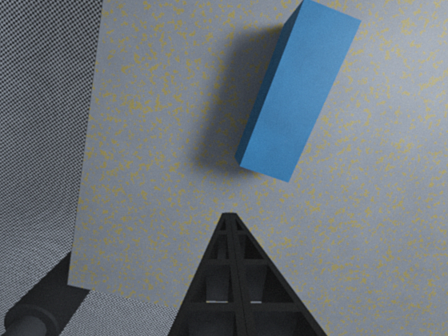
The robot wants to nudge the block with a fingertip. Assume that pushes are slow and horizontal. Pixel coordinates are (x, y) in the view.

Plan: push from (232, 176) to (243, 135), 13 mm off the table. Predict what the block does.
It slides, and turns clockwise by about 5° (seen from above).

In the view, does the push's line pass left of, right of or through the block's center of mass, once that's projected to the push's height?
Left of it

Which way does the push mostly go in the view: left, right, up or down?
up
